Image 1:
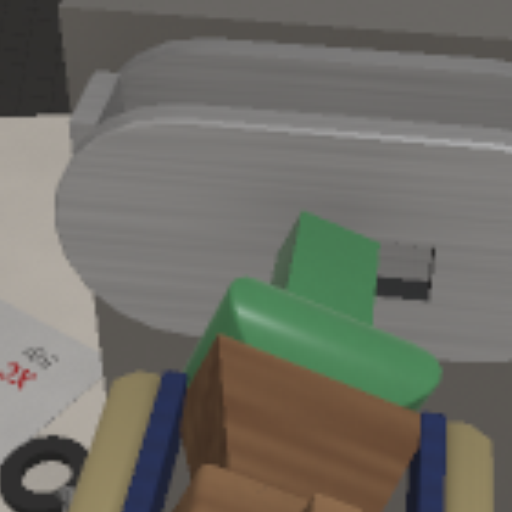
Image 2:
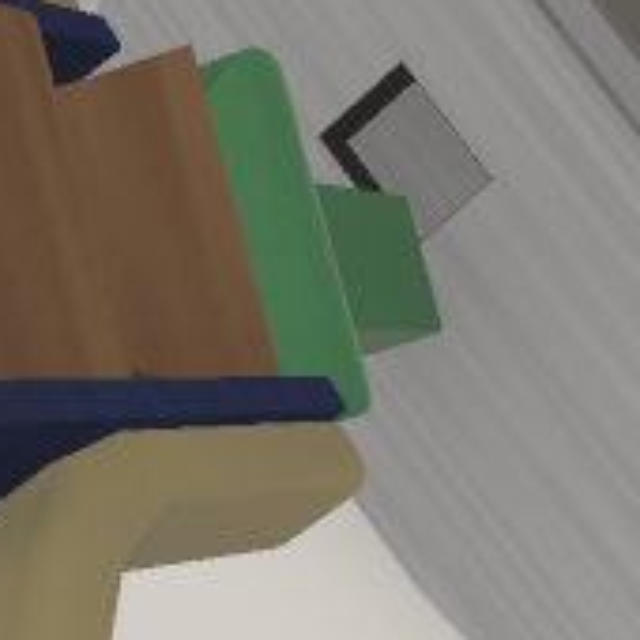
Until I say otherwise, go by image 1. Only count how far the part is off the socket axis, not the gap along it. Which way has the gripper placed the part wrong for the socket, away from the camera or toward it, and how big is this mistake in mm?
Toward the camera, 5 mm.
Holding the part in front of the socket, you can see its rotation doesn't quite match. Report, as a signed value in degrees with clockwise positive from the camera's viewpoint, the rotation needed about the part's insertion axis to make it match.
-23 degrees
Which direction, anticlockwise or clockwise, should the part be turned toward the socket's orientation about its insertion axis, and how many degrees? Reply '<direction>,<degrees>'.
anticlockwise,23
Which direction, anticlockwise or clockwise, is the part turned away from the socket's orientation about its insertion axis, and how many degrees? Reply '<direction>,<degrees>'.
clockwise,23
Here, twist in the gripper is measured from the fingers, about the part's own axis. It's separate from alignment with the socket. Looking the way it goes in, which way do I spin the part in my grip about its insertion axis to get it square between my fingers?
Counterclockwise
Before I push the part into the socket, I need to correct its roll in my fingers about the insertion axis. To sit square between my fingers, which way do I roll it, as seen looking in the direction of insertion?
Counterclockwise
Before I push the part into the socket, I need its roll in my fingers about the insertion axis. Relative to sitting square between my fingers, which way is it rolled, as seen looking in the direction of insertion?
Clockwise
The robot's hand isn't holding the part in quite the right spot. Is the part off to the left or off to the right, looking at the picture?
It's off to the left.
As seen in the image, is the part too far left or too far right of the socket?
Too far left
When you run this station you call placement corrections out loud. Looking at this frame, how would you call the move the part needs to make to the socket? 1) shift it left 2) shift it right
2
